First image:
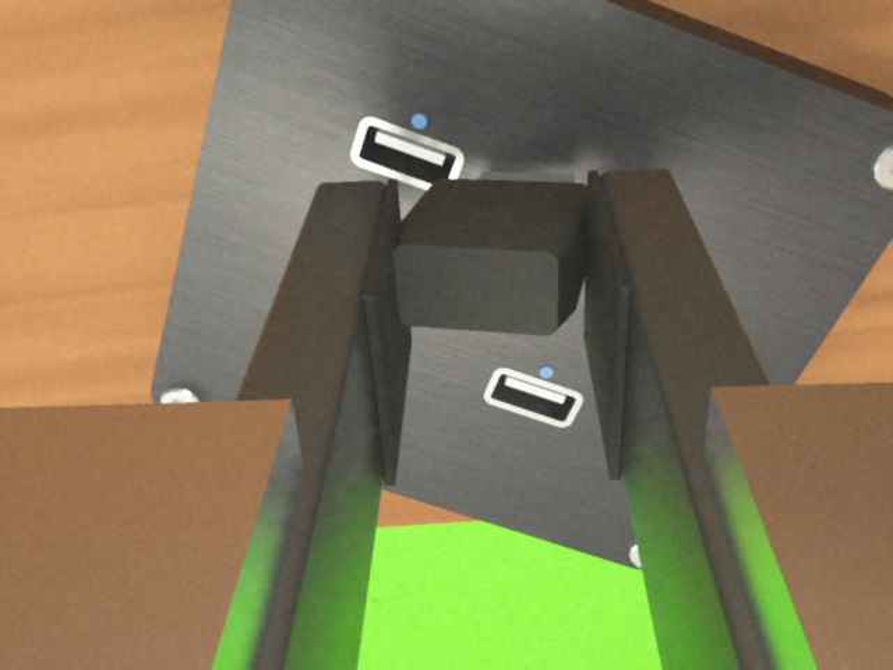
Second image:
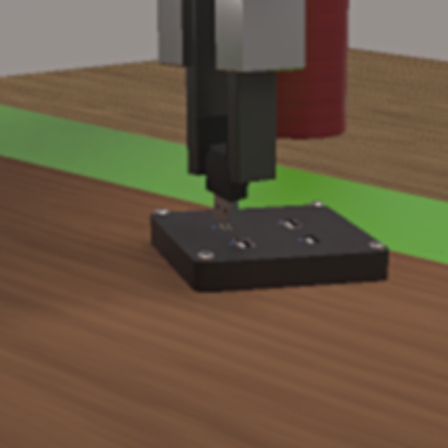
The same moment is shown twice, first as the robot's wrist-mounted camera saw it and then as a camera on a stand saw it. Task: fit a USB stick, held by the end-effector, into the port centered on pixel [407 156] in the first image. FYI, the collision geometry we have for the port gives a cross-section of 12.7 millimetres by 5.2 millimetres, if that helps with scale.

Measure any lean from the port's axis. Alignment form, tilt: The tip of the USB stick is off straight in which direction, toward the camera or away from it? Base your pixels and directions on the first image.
The tip is off straight by 2° away from the camera.
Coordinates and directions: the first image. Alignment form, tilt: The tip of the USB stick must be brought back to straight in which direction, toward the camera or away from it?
The tip must be brought back 2° toward the camera.
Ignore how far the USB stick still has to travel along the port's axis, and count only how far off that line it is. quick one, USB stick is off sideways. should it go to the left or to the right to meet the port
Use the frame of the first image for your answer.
to the left
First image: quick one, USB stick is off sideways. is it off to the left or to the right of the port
to the right
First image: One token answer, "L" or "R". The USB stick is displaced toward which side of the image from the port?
R
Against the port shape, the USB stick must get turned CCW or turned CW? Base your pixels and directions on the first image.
CW
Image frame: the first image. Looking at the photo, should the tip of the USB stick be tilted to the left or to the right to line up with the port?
To the left.
